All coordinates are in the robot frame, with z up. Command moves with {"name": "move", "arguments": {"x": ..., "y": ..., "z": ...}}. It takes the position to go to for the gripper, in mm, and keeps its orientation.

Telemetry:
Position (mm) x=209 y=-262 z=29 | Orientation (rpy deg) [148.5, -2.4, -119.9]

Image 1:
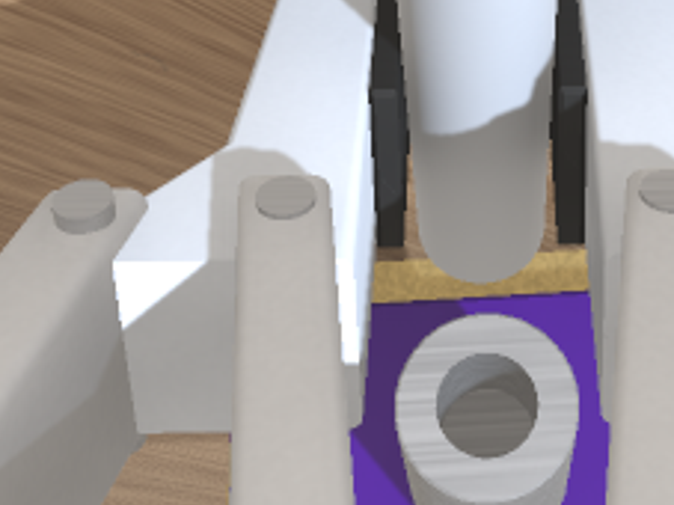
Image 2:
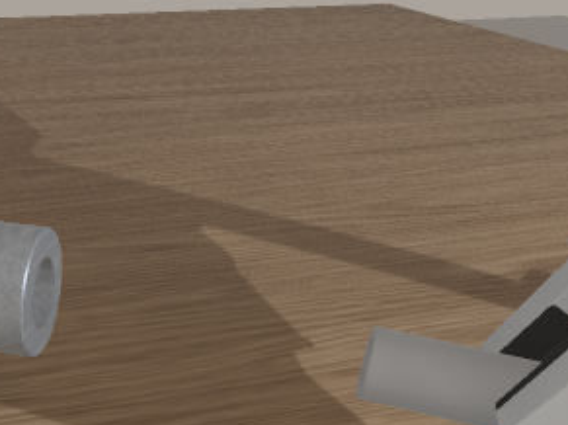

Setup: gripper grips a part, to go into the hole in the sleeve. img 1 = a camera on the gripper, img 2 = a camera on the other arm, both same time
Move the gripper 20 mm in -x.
{"name": "move", "arguments": {"x": 189, "y": -262, "z": 29}}
